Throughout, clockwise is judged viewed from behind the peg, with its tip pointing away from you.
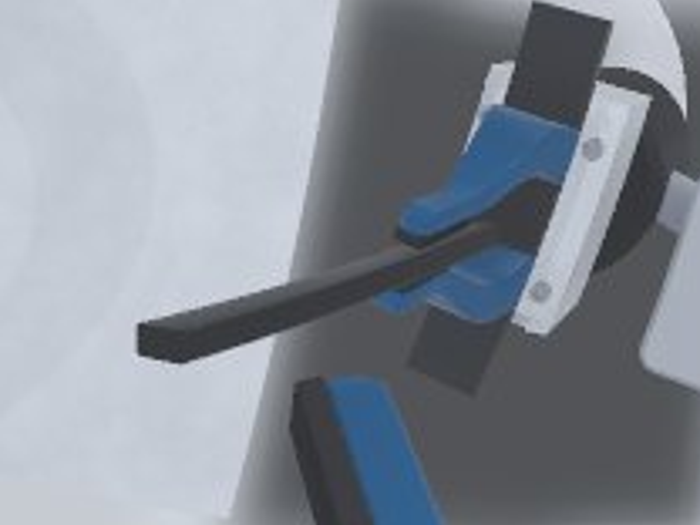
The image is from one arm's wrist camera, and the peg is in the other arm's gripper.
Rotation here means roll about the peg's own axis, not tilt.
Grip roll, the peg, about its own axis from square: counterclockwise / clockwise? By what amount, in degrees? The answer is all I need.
23° clockwise
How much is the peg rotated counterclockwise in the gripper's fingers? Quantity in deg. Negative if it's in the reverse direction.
-23
